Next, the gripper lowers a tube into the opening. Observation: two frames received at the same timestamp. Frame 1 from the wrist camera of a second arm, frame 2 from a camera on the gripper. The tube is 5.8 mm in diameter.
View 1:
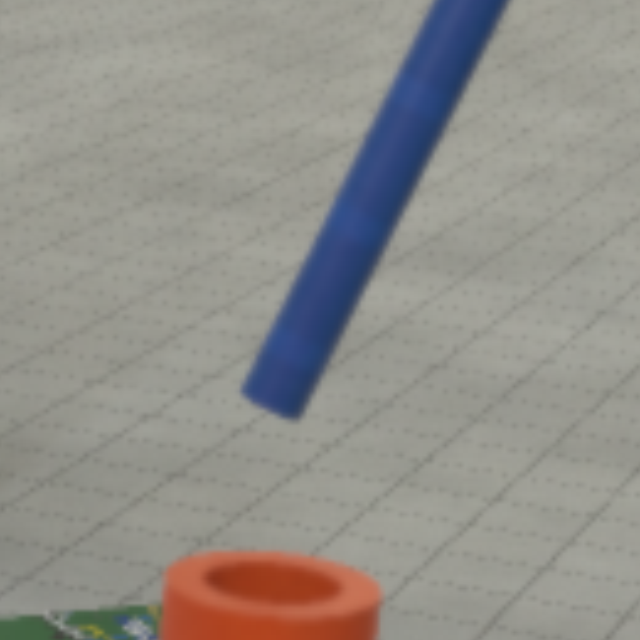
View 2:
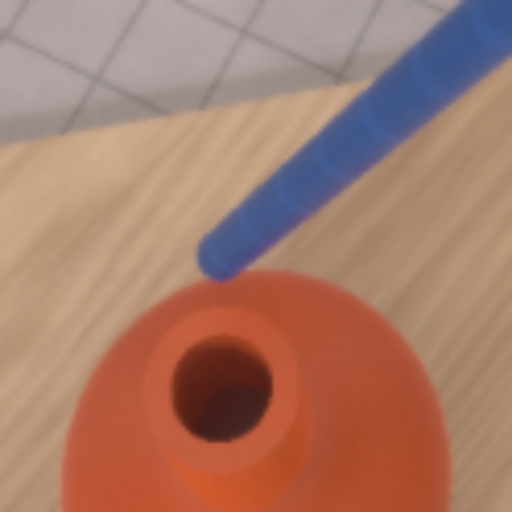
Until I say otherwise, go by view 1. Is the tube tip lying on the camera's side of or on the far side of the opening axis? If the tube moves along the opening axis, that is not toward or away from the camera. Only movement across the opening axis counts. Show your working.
View 1: lower end at [270, 405], opening at [273, 582]
View 2: lower end at [220, 255], opening at [221, 387]
Let g be the gap along the axis, d the offset away from view 1's camera, and s the offset to the right in view 1
s ≈ -1.5 mm
In view 1 it looks 15.1 mm out along the axis: 0.95 g + 0.3 d = 15.1
In view 2 it looks 12.6 mm out along the axis: 0.21 g + 0.79 d - 0.57 s = 12.6
Solving: g = 12.2 mm, d = 11.6 mm
Answer: Far side
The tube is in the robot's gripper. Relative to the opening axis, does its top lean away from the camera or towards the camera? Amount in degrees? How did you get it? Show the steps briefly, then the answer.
If it were straight, the tube would be seen about 76° from end-on
It's seen about 79° from end-on
Its top leans 79 - 76 = 3° away from the camera, so its lower end points towards the camera
Answer: Away, 3°
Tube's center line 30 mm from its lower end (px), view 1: [427, 89]
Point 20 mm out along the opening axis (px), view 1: [292, 349]
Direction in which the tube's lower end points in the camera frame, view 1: [-0.42, 0.88, 0.21]
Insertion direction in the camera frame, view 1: [-0.06, 0.97, 0.25]
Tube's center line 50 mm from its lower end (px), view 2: [381, 117]
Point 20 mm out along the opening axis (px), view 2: [205, 349]
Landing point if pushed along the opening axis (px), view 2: [229, 282]
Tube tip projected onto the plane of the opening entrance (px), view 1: [258, 541]
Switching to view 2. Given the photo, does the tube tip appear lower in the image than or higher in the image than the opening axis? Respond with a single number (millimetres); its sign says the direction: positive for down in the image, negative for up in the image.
-11.7
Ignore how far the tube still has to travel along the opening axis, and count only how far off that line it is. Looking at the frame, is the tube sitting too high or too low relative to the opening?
Too high
